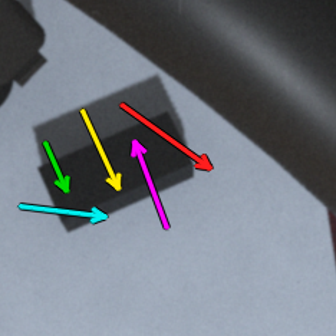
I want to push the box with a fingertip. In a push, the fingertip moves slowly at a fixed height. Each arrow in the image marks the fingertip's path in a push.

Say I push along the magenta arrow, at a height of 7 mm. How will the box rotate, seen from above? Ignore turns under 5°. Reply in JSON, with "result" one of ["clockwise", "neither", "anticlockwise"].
{"result": "anticlockwise"}
